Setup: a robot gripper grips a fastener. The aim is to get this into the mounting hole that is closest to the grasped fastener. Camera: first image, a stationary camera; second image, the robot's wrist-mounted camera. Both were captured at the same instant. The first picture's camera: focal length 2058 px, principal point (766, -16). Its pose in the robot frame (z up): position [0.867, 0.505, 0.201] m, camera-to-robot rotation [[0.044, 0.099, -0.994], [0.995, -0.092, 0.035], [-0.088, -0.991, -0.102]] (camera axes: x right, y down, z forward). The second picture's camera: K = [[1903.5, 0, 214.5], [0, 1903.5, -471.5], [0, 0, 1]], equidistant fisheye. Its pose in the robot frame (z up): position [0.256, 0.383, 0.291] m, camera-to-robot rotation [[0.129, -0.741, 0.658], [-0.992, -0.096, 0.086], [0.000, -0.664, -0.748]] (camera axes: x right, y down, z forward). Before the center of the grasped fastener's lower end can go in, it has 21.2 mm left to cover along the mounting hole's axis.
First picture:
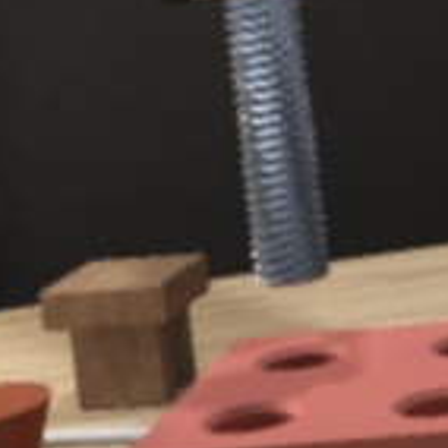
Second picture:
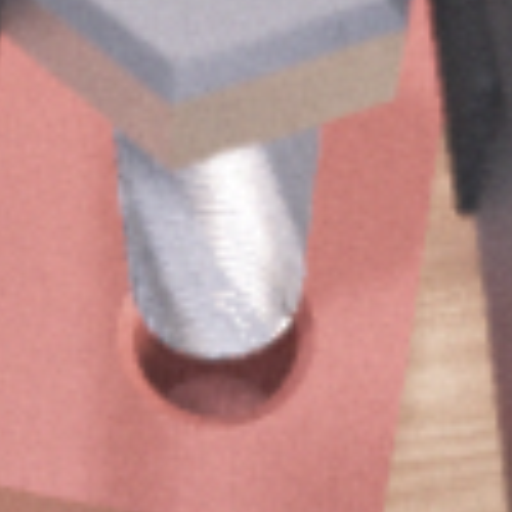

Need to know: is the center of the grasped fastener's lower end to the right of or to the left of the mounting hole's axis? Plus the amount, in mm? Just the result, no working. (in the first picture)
0 mm
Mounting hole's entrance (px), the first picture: (301, 357)
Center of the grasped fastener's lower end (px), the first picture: (293, 279)
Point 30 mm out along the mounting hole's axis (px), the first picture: (289, 246)
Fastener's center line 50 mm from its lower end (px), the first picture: (271, 92)
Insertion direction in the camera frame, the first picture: [0.09, 0.99, 0.10]
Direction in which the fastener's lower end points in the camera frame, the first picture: [0.09, 0.99, 0.10]
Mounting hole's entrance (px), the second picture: (216, 335)
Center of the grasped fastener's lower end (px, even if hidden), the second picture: (216, 282)
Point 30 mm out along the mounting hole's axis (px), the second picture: (216, 256)
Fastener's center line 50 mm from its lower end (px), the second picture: (216, 110)
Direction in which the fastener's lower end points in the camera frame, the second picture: [0.00, 0.66, 0.75]
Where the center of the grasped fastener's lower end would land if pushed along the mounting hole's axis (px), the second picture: (216, 336)
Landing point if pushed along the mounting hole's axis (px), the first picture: (302, 356)
